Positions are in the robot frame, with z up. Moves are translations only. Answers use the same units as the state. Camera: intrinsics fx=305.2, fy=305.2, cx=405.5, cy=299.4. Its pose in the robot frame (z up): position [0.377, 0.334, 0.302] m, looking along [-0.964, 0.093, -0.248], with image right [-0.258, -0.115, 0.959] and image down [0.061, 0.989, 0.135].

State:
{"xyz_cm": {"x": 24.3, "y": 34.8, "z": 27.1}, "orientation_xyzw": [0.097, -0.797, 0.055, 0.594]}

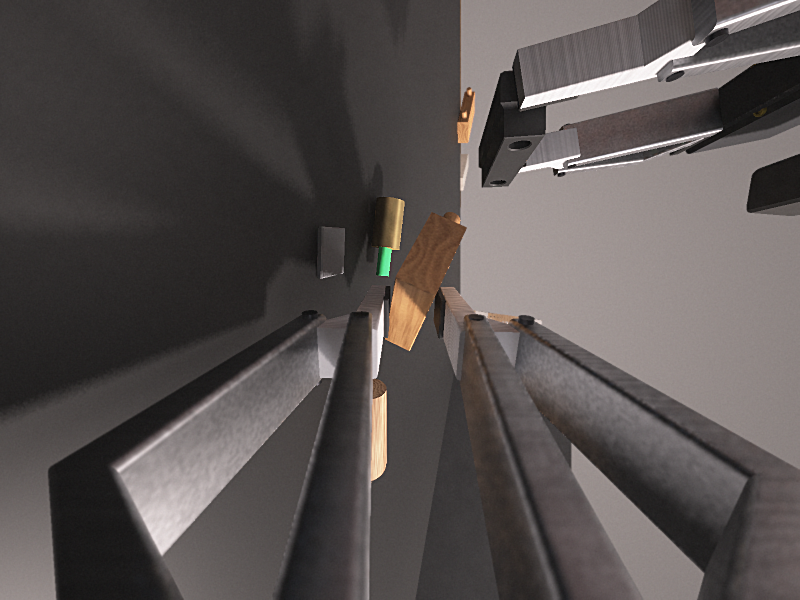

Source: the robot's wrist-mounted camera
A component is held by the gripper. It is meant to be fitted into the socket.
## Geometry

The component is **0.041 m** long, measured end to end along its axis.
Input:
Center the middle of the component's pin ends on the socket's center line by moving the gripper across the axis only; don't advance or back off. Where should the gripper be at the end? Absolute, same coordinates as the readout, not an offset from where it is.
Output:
{"x": 23.5, "y": 34.4, "z": 30.1}
